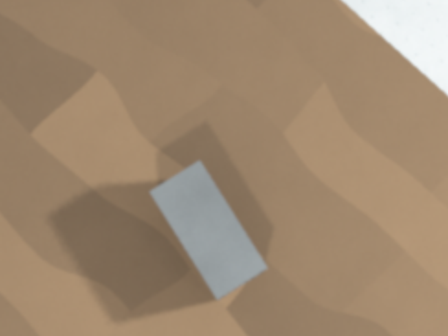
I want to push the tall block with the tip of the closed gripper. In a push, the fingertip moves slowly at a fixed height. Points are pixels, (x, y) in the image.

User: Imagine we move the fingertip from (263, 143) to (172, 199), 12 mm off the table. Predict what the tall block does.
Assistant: It slides, and turns counterclockwise by about 35° (seen from above).
